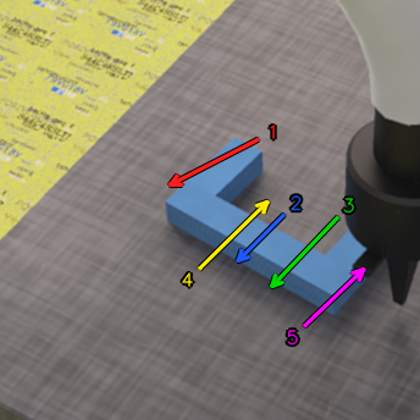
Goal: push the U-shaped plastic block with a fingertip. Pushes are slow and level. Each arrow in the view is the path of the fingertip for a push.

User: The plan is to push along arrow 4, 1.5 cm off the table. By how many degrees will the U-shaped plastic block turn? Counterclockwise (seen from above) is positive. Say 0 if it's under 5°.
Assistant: -23
